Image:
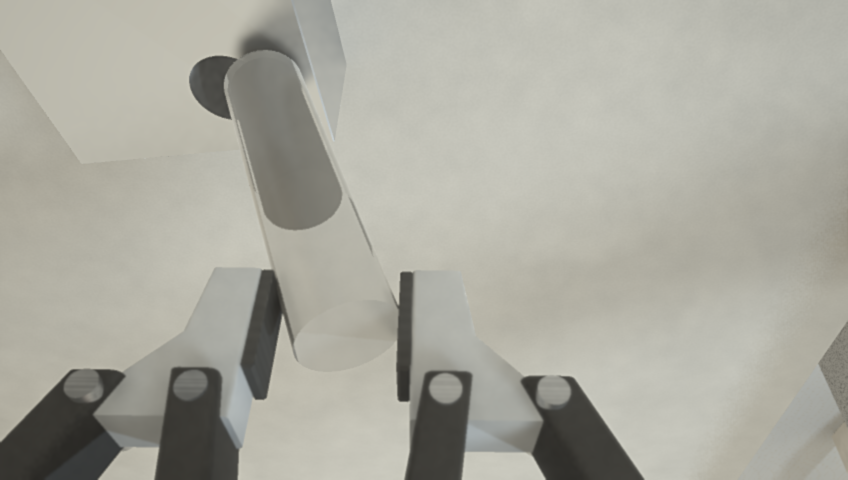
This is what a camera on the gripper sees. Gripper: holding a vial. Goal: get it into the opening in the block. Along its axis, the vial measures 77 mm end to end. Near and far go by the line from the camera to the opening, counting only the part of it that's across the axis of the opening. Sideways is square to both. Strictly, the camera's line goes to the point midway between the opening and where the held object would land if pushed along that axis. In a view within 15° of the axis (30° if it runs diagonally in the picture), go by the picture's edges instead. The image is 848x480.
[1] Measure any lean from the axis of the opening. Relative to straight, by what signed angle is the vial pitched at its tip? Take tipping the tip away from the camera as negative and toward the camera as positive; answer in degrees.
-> -11°
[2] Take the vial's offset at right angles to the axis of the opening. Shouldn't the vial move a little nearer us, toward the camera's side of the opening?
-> No
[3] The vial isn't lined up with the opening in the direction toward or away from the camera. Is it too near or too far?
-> Too near
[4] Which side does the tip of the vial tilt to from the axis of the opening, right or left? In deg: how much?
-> left, 18°
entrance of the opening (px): (228, 89)
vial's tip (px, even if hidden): (263, 83)
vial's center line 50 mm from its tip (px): (311, 224)
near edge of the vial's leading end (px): (271, 52)
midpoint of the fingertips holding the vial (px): (340, 288)
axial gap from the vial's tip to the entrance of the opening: 3.1 mm
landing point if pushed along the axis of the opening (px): (265, 75)
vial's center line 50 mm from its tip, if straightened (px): (216, 240)
